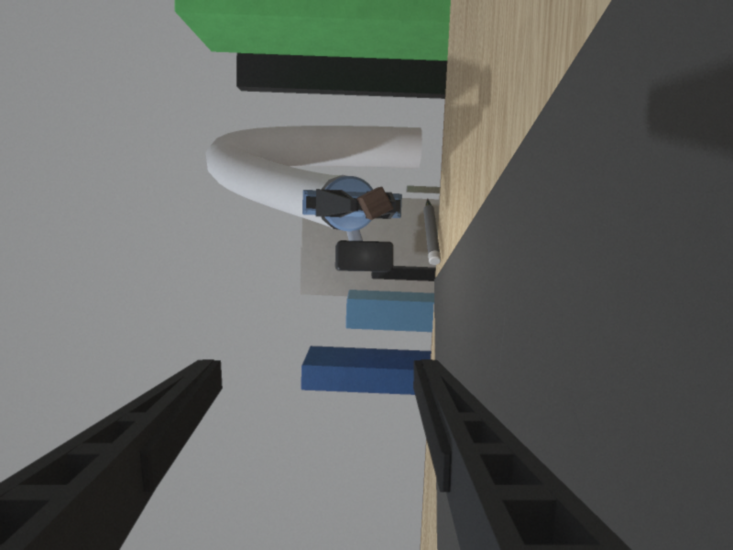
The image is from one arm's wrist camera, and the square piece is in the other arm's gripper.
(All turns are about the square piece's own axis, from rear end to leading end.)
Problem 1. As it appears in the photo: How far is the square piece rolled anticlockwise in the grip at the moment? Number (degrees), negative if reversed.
29.6

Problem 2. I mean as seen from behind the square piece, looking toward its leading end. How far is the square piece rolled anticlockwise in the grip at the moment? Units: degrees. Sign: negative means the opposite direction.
-29.6
